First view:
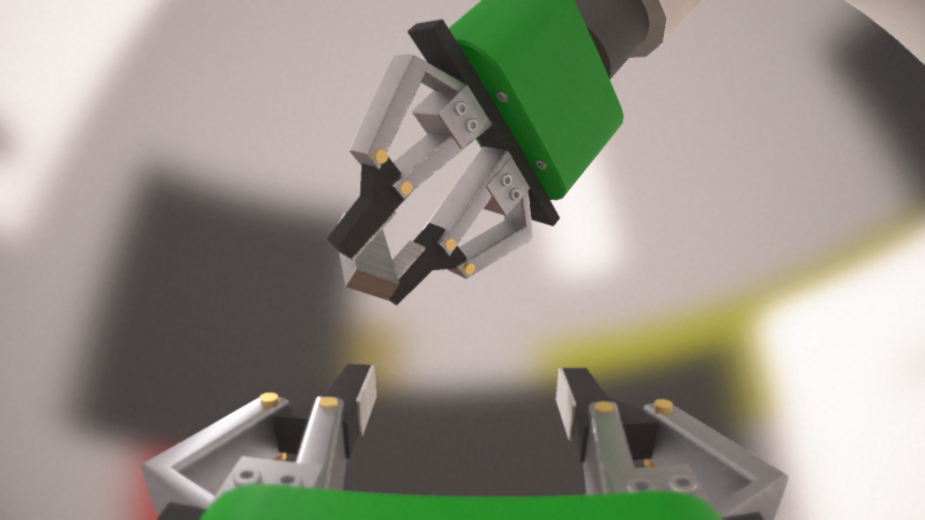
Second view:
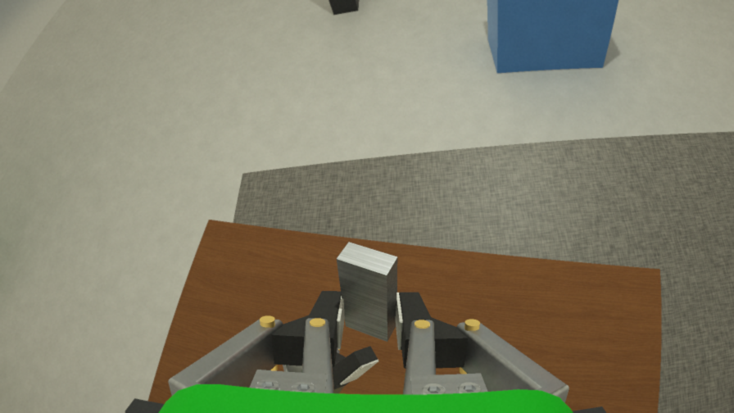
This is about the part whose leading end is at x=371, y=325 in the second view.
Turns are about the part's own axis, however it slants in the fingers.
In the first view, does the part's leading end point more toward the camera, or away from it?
Toward
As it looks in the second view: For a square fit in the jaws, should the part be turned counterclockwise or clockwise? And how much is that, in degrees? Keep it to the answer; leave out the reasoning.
24.8° counterclockwise
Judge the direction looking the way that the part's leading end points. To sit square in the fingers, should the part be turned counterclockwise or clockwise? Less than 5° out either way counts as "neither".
Counterclockwise
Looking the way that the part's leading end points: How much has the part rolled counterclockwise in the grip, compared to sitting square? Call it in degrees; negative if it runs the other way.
-24.8
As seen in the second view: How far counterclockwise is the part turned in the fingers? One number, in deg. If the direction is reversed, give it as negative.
-24.8
